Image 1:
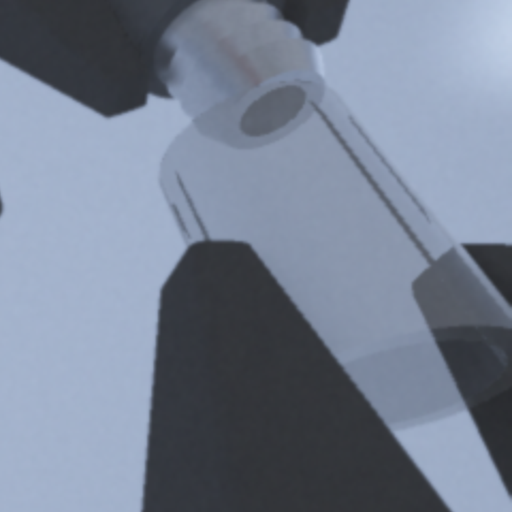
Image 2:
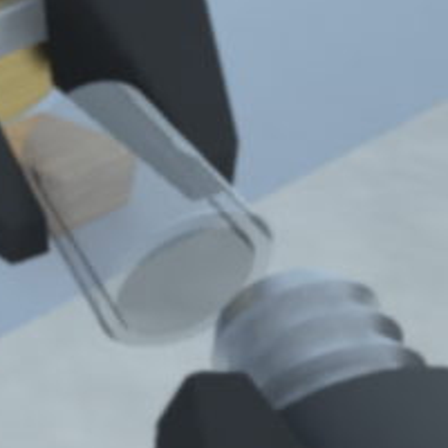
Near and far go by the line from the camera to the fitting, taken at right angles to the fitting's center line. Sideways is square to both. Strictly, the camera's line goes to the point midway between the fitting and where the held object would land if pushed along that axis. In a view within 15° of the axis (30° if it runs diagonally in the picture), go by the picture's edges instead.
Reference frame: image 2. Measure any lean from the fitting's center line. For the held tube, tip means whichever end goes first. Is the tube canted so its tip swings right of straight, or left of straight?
Right
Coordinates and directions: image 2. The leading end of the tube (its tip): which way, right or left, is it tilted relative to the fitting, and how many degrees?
Right, 7.0°
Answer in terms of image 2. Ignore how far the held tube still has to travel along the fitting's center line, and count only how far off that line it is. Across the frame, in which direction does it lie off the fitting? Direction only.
left
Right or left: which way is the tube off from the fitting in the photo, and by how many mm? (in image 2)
Left, 8 mm
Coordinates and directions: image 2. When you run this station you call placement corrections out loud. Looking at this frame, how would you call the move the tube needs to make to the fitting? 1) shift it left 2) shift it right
2
